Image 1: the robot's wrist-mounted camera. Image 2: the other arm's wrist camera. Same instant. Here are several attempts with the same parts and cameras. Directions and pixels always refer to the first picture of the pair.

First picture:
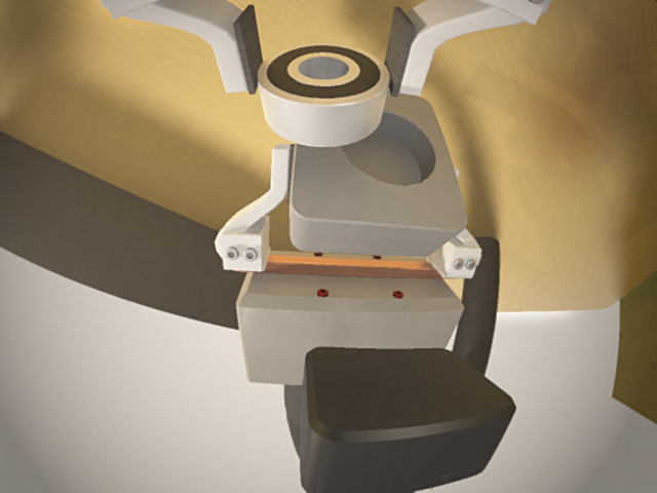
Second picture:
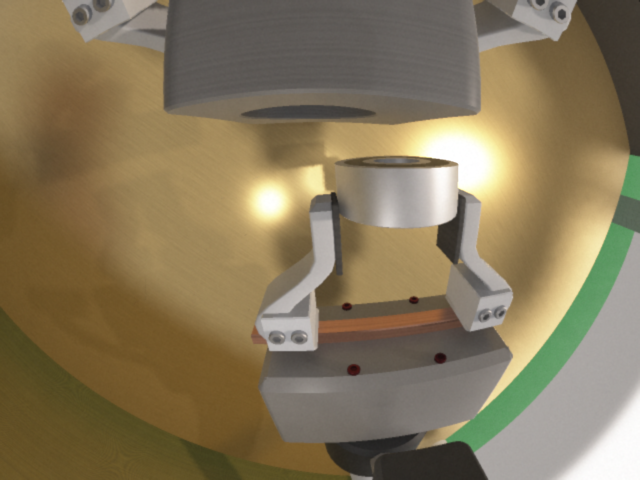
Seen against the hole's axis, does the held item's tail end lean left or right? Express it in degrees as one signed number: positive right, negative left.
-5

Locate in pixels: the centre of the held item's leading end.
(323, 105)

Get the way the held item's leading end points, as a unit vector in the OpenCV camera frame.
[0.01, 0.35, 0.94]

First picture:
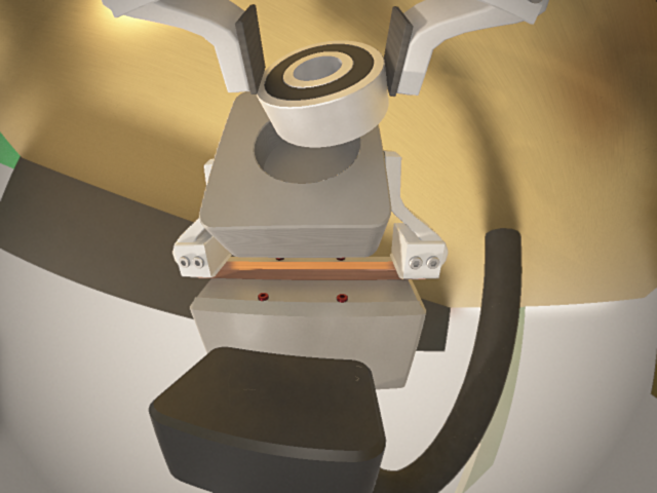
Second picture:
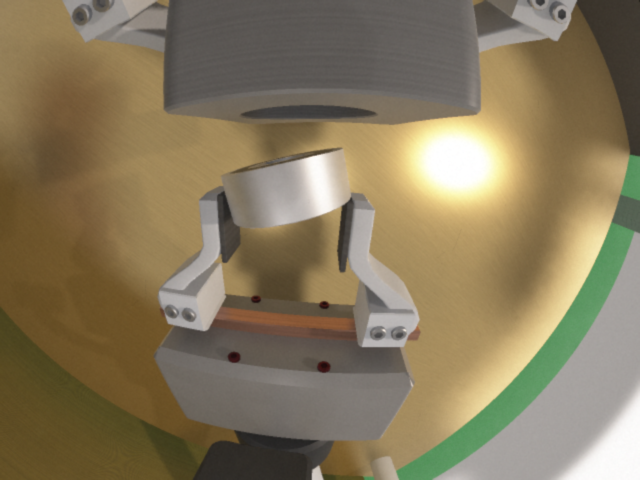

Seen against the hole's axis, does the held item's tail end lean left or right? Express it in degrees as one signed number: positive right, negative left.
-11

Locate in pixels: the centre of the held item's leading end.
(329, 105)

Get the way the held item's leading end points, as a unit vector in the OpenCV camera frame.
[0.26, 0.35, 0.90]
